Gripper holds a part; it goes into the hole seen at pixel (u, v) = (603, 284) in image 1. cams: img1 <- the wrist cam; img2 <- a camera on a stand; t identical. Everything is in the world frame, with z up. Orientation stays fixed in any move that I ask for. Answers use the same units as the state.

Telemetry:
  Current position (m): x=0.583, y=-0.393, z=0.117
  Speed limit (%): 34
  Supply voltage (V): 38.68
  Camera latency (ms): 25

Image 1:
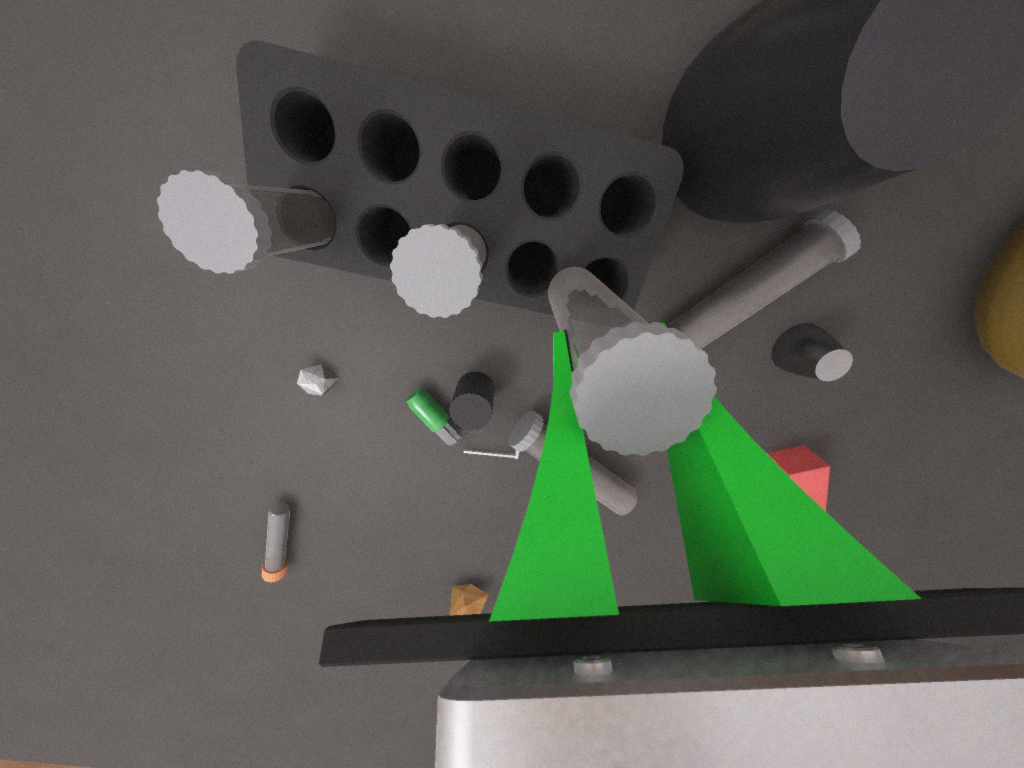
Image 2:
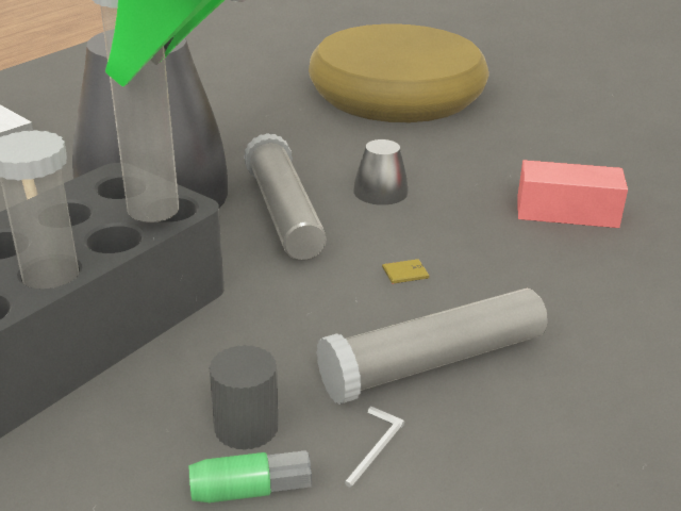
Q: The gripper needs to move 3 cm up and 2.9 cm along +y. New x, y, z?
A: x=0.583, y=-0.364, z=0.147
